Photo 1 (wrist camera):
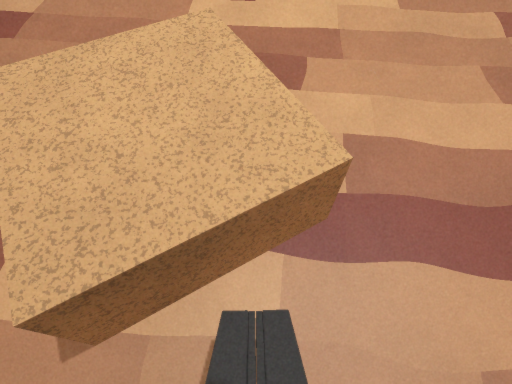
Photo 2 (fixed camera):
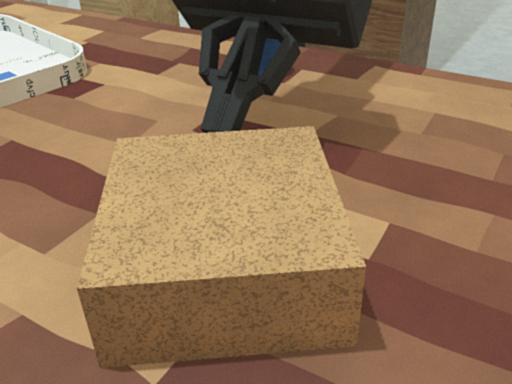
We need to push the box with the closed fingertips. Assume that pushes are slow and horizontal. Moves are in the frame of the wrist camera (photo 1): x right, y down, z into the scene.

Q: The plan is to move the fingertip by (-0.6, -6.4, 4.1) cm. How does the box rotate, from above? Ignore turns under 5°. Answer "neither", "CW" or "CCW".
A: CCW

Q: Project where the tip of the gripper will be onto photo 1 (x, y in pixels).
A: (242, 151)

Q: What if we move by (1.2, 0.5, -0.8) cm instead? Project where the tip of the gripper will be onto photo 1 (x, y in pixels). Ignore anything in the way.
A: (293, 354)

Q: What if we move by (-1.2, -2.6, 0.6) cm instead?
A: (221, 245)

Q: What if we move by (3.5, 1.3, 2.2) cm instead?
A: (341, 333)
